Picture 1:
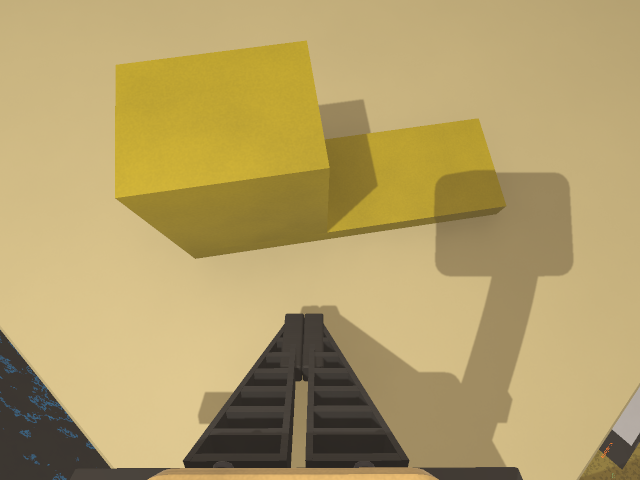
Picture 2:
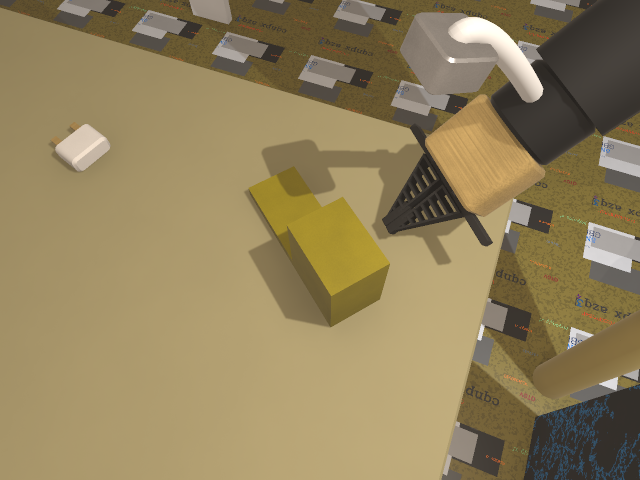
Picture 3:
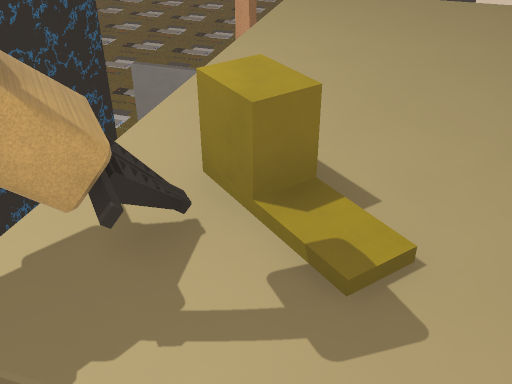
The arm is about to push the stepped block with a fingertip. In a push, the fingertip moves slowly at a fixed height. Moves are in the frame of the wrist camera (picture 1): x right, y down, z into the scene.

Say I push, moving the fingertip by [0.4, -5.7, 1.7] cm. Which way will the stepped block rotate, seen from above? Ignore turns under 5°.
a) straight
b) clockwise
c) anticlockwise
c

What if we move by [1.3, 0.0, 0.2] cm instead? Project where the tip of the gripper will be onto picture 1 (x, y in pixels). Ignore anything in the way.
[336, 319]

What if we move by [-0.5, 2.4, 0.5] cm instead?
[293, 375]

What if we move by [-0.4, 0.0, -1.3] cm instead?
[293, 327]
